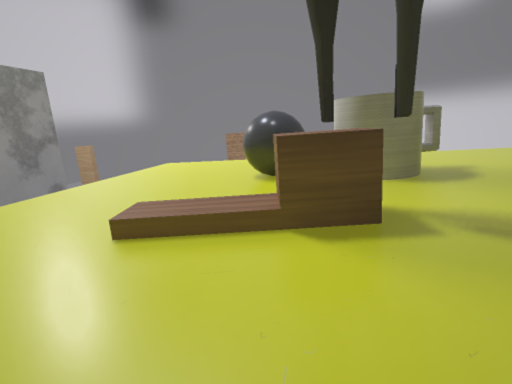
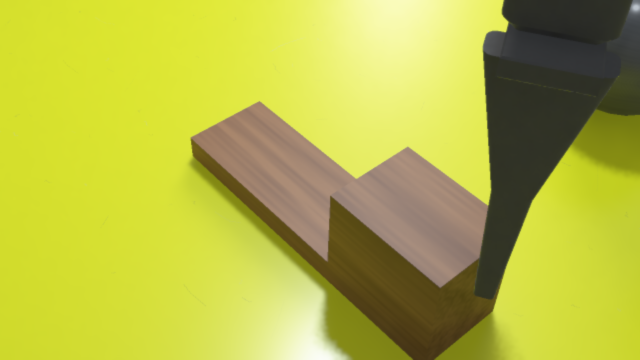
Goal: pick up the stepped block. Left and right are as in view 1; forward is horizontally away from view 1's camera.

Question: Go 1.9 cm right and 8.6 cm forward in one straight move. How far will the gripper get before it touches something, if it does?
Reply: All the way
